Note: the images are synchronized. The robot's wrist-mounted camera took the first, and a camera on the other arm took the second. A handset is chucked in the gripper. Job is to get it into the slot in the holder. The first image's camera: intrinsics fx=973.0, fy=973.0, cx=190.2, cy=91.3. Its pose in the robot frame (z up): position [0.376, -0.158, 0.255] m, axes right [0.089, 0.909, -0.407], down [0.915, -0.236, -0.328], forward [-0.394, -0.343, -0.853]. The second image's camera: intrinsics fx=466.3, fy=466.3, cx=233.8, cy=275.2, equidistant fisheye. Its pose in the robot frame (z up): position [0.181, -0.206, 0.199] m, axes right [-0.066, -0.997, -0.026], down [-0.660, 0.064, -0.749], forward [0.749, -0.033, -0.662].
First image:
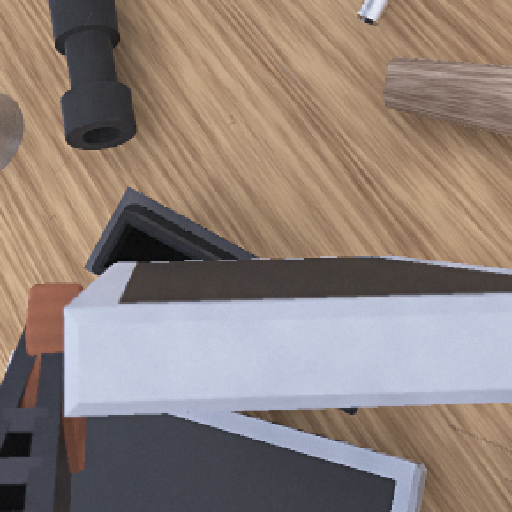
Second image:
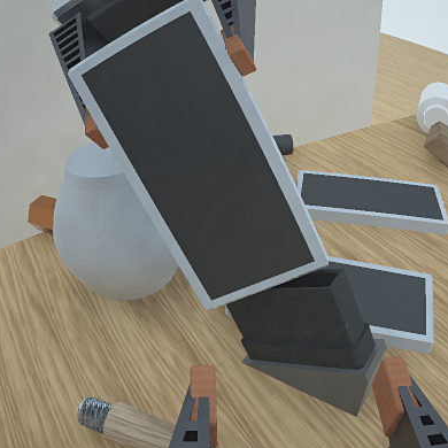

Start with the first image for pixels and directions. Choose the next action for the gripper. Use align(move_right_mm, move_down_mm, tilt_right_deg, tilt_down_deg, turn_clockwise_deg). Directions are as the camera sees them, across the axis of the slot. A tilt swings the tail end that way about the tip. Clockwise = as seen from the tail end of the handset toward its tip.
align(-3.4, 6.6, -2, 1, 30)
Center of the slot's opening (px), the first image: [237, 311]
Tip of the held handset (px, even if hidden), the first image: [253, 281]
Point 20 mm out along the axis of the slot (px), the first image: [241, 321]
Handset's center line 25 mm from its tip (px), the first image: [266, 288]
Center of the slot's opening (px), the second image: [277, 280]
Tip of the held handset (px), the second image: [266, 285]
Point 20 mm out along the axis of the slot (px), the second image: [260, 243]
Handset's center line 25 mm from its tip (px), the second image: [242, 238]
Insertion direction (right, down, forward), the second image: [0.41, 0.82, 0.39]
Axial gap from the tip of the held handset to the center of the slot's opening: 2.7 mm
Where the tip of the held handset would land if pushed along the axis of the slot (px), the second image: [269, 290]
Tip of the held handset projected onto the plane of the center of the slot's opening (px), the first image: [252, 280]
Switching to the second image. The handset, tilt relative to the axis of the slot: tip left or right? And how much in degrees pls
2.5° right
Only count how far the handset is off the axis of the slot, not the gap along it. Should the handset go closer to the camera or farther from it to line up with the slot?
Farther
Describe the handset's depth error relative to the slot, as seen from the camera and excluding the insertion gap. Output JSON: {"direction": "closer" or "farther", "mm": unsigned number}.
{"direction": "closer", "mm": 5.5}
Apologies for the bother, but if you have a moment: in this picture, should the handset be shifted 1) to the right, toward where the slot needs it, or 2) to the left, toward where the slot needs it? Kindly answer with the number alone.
1
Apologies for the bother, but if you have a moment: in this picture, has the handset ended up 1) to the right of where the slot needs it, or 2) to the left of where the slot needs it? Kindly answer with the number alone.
2
